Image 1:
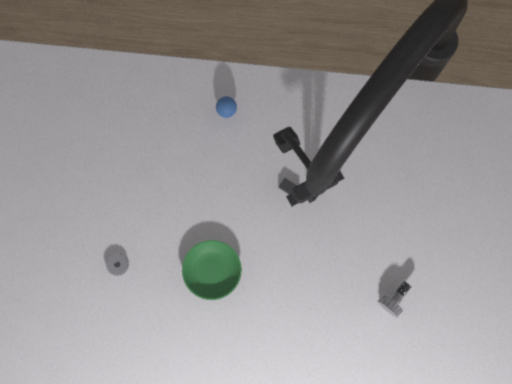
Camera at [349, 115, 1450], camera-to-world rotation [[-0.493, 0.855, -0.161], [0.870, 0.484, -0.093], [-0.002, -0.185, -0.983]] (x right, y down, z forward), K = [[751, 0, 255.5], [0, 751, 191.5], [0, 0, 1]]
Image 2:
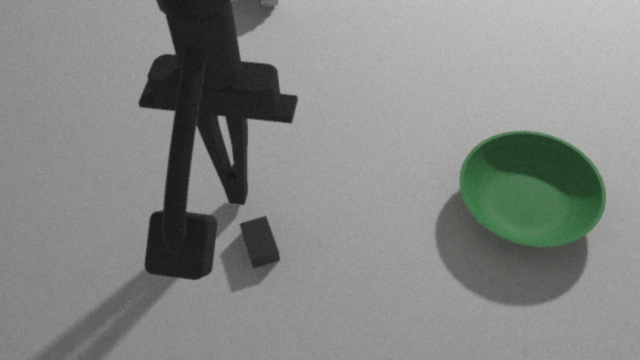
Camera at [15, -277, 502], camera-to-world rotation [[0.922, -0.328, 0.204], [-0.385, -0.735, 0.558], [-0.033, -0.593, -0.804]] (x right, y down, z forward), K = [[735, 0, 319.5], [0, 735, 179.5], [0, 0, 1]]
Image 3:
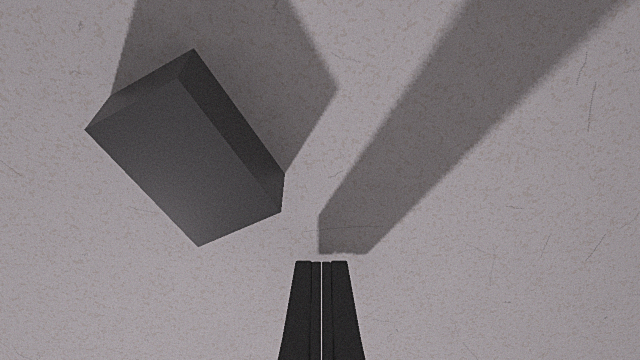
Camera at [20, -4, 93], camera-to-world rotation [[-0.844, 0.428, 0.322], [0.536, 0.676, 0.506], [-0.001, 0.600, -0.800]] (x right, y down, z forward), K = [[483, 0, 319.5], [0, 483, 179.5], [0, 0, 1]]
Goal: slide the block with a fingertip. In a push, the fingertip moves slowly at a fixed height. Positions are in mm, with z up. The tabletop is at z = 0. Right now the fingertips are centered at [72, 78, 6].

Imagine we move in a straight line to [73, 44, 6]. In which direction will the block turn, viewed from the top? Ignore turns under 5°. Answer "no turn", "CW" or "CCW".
no turn

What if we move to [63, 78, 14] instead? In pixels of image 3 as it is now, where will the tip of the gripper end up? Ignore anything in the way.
[354, 287]

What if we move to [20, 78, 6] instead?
[514, 196]
